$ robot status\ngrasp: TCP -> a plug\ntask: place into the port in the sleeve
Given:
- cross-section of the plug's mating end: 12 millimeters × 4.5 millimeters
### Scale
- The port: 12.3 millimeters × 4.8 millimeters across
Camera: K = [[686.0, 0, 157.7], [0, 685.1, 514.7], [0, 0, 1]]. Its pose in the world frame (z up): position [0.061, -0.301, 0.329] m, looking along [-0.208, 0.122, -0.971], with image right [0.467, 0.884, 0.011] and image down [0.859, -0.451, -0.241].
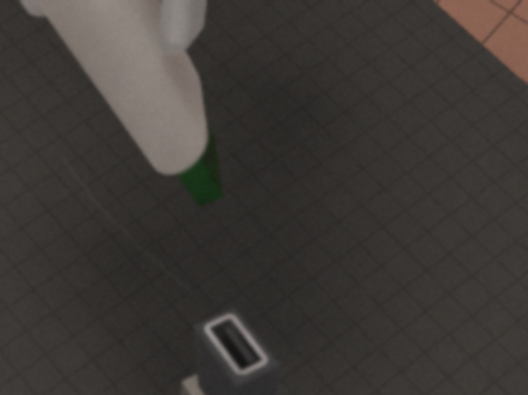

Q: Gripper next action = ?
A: Tilt the plug's tail end 20.3° right and 14.0° farther from the camera, pivoting on its tip. Roll it 25.2° counterclockwise, as seen from its tail end. Move the plug 4 mm right and 14 mm closer to the camera. Then guide it straight in.

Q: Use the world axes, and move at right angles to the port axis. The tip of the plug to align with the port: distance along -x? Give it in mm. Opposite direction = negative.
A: -14

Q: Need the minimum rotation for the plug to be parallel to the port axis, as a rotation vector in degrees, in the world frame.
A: [-24, -2, -6]

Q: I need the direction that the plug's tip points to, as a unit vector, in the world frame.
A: [0.19, 0.41, -0.89]

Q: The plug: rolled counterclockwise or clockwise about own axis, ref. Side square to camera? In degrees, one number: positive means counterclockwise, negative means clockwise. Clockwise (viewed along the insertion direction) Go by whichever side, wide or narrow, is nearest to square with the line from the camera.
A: -18.7

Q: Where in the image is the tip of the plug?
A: (207,172)

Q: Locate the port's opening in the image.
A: (235,343)

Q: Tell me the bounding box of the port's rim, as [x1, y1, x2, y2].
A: [208, 317, 263, 371]

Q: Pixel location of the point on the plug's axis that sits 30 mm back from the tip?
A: (117,25)

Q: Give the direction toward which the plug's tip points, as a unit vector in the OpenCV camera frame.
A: [0.44, 0.19, 0.88]

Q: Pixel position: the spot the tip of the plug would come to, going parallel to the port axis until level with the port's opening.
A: (212,289)
